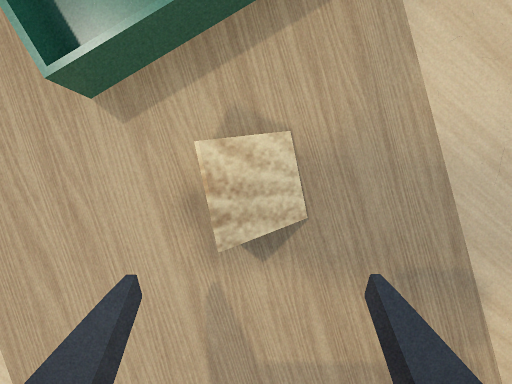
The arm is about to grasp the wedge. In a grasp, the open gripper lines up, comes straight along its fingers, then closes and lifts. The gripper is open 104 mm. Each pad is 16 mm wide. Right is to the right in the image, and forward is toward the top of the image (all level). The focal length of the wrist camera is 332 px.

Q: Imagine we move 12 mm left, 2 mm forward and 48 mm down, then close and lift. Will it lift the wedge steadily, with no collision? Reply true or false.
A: false

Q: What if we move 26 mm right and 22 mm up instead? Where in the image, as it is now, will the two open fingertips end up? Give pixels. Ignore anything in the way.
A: (188, 304) and (453, 303)

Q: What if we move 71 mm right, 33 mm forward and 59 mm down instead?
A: (284, 200) and (449, 200)

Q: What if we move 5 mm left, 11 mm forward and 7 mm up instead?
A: (121, 265) and (361, 265)

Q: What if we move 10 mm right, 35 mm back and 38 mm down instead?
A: (180, 321) and (359, 320)
